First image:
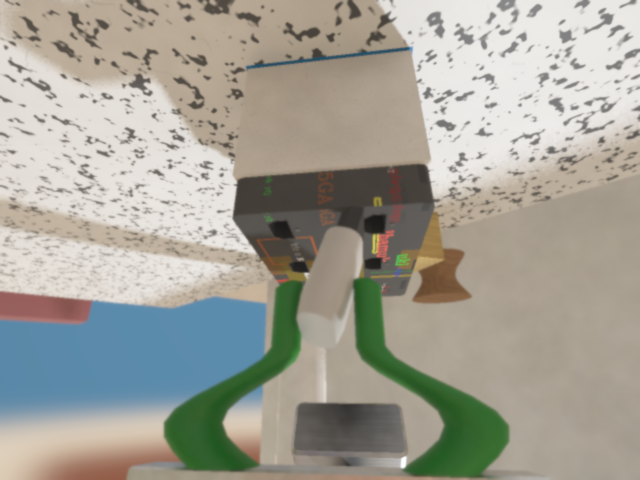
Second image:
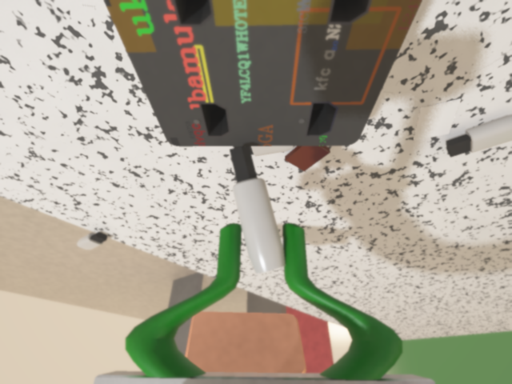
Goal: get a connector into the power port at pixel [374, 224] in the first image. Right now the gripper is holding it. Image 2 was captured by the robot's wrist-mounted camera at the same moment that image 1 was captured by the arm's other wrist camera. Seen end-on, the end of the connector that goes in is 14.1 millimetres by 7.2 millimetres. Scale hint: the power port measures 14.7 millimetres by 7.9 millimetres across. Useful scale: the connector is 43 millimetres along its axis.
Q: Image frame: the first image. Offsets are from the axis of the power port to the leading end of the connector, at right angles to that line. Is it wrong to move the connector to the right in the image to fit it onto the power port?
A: No

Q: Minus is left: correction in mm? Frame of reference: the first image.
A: 7.3 mm

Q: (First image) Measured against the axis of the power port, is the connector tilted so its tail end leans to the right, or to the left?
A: Left

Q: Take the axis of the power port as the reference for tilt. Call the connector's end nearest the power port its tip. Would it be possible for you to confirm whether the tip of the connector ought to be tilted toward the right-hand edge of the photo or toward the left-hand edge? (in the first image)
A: It ought to be tilted toward the left-hand edge.

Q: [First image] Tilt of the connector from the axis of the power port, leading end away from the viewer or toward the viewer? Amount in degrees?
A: 19° away

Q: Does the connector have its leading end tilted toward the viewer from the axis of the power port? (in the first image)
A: No

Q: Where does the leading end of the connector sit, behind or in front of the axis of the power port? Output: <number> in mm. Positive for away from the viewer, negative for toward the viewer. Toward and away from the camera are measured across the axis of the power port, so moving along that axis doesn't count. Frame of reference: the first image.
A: -12.3

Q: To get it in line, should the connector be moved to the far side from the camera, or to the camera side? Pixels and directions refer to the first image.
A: To the far side from the camera, 12.3 mm.
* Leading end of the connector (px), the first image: (353, 221)
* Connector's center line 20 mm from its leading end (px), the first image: (339, 265)
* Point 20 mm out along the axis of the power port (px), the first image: (378, 274)
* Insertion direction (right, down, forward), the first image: [0.00, -0.90, 0.44]
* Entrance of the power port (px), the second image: (216, 121)
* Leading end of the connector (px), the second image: (240, 153)
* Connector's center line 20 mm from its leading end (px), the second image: (253, 204)
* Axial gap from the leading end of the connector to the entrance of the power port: 4.7 mm
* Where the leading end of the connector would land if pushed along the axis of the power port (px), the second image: (240, 144)
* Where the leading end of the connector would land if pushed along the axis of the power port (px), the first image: (353, 209)
